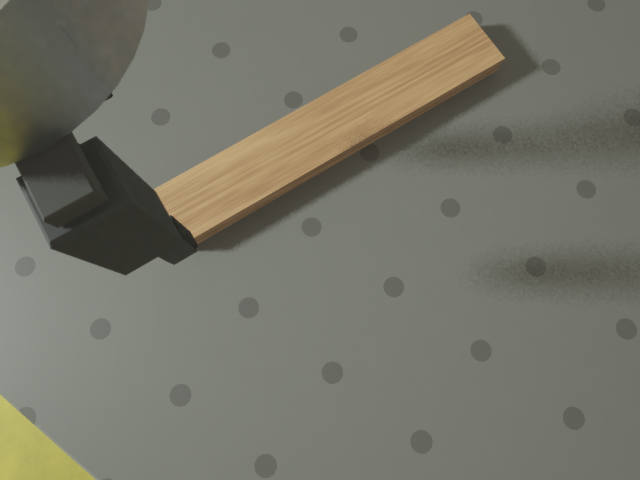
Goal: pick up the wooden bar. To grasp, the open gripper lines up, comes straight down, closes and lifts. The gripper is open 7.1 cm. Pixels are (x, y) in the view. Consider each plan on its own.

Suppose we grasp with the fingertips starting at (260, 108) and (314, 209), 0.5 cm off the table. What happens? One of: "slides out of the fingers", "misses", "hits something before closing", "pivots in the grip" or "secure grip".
secure grip

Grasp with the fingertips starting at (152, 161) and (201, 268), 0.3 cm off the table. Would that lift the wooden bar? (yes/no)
yes

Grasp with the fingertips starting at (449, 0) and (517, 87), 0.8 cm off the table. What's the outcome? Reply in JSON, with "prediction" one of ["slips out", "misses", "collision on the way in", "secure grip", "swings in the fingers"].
{"prediction": "secure grip"}

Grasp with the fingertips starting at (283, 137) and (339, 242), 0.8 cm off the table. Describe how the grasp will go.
A finger hits the wooden bar on the way in.

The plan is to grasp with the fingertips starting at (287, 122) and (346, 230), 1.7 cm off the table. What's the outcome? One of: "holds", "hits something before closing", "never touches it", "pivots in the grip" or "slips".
never touches it

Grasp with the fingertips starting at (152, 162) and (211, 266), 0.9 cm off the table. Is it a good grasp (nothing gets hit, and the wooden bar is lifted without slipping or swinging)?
Yes

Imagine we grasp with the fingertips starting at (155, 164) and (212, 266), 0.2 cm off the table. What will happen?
It's held firmly, and lifts cleanly.

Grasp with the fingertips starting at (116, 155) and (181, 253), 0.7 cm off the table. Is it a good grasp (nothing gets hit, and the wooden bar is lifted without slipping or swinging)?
No

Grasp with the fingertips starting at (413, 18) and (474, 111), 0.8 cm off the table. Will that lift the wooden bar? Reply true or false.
true
